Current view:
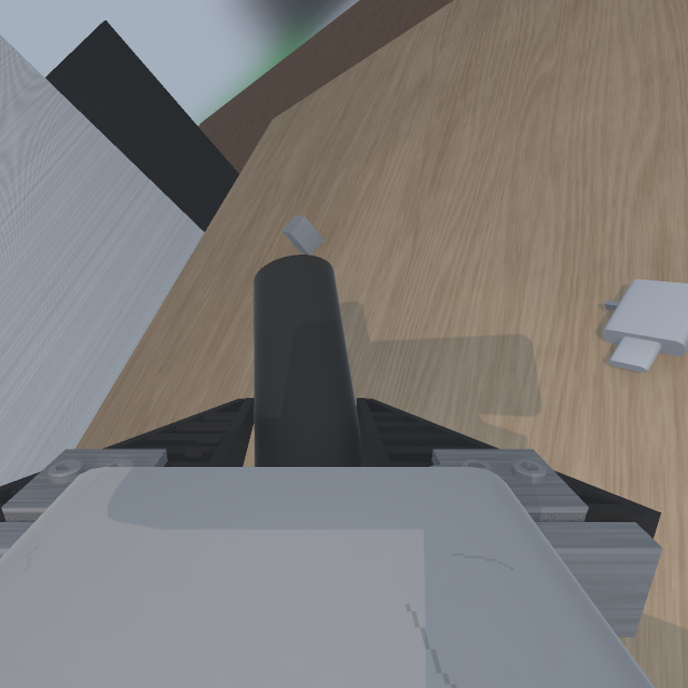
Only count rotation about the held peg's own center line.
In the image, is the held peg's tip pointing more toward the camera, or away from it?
away
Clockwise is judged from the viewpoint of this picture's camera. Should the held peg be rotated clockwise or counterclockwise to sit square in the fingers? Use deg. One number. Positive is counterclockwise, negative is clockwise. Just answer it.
-13
